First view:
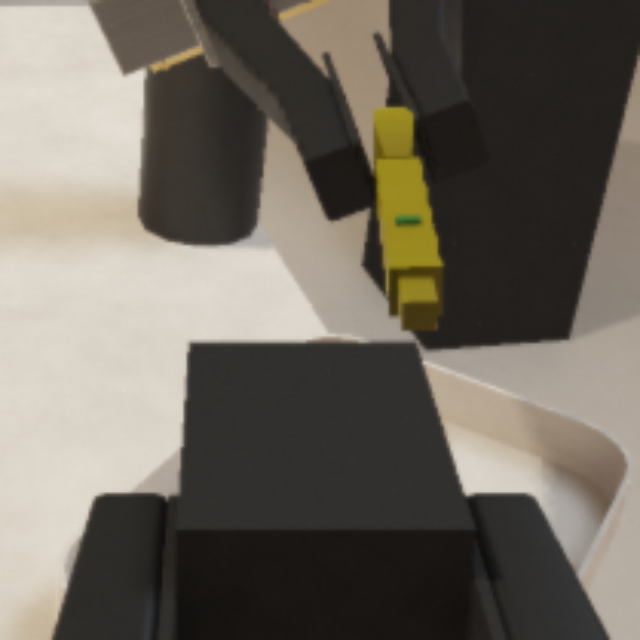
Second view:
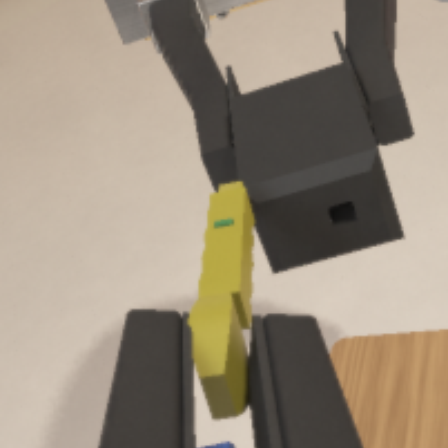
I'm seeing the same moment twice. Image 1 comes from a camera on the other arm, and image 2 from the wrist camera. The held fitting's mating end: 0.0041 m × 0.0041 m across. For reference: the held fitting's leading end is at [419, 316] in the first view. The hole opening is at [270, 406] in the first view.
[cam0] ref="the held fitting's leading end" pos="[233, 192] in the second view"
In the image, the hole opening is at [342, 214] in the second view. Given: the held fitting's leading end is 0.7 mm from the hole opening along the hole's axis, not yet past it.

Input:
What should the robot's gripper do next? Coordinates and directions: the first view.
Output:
Tilt the held fitting's back end 4 degrees left and 6 degrees away from the camera, pivoting on its tip. Turn it 4 degrees counterclockwise, as seen from its back end. Shift the held fitting 18.5 mm left and 7.7 mm away from the camera. Then slide it straight in.
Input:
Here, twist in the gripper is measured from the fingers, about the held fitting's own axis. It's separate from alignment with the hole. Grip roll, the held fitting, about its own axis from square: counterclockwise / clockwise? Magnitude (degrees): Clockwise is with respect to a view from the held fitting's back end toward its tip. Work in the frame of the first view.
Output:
Counterclockwise, 18 degrees
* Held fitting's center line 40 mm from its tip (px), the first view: [394, 158]
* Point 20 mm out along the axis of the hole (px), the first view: [264, 327]
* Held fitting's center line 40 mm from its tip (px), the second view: [222, 344]
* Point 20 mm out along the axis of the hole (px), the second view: [364, 291]
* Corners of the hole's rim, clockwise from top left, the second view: [326, 207], [351, 200], [358, 220], [333, 227]
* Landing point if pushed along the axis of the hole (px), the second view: [233, 190]
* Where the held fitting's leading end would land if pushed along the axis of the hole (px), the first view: [420, 319]
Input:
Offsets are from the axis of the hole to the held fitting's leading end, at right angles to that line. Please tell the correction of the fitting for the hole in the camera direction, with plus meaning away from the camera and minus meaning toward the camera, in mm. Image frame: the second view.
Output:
+8.9 mm
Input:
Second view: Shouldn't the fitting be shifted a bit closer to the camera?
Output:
No
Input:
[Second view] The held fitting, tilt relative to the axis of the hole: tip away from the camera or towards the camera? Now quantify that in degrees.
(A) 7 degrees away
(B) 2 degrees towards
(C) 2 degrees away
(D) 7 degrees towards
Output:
A
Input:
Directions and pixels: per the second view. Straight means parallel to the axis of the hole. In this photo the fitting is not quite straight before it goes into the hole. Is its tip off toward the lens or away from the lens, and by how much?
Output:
Away from the lens, 7°
